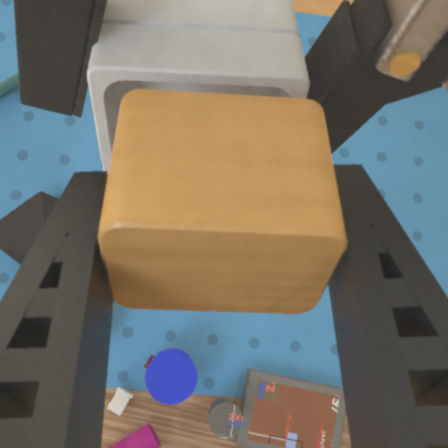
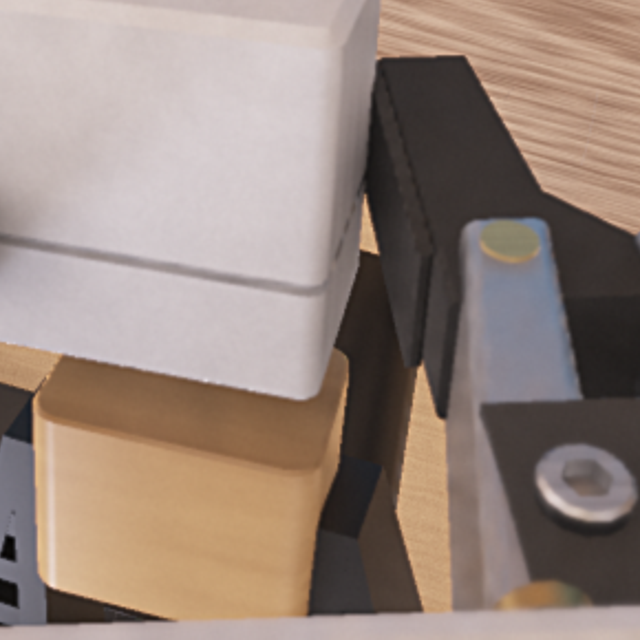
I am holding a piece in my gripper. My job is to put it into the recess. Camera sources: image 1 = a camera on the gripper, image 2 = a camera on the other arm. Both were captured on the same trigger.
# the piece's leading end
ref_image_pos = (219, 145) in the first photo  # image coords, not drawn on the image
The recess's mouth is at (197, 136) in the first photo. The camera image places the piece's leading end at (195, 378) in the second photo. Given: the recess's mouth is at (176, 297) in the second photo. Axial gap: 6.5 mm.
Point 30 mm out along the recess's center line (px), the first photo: (198, 292)
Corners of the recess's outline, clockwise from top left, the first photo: (100, 79), (296, 87), (274, 181), (114, 177)
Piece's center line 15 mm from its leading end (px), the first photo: (219, 224)
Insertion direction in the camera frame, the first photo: [-0.03, -0.81, 0.58]
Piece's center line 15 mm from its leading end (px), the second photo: (190, 489)
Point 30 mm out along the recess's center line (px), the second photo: (174, 519)
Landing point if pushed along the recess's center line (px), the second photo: (196, 326)
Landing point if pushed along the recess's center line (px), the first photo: (218, 117)
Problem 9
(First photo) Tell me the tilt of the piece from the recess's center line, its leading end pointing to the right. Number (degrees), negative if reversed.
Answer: +2
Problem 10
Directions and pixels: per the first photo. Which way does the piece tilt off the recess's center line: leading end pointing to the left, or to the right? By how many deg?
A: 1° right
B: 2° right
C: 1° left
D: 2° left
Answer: B
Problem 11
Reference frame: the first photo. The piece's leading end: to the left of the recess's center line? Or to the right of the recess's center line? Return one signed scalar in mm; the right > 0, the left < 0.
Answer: +3.5
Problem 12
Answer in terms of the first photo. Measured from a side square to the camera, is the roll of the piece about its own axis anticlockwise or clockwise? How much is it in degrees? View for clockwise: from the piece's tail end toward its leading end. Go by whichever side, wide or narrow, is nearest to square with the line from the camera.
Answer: 4° clockwise
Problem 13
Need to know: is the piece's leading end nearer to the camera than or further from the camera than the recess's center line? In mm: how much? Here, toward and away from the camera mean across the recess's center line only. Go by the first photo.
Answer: 3.9 mm nearer
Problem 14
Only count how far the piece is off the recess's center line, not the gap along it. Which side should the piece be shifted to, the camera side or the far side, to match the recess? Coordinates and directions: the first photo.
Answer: The far side, 3.9 mm.
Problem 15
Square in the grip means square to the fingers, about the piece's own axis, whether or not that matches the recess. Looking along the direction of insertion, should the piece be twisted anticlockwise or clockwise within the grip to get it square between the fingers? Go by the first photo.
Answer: anticlockwise
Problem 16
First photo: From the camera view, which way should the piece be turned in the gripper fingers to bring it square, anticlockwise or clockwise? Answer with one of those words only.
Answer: anticlockwise
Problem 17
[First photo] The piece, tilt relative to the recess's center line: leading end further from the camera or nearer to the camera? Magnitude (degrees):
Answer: 1° nearer
